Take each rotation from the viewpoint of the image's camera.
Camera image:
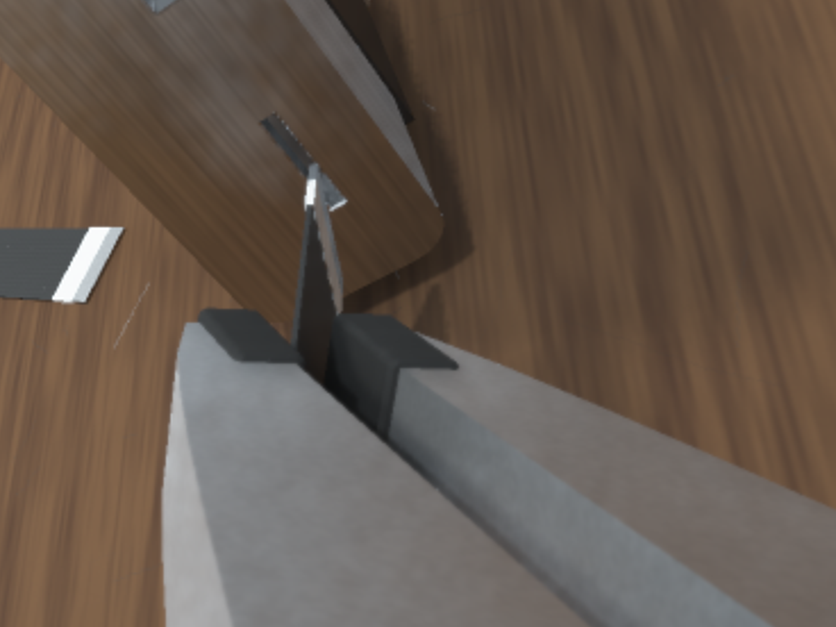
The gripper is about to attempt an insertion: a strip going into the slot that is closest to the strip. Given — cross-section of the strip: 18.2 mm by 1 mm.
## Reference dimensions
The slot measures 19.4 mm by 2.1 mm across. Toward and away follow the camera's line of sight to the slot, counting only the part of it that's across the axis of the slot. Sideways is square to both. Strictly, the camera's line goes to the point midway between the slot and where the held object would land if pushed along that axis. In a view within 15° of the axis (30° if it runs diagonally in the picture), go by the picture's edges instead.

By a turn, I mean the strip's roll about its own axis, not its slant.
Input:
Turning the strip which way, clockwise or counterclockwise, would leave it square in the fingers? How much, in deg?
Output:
24° clockwise
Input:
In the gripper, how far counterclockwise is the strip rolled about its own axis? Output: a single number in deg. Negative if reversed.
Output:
+24
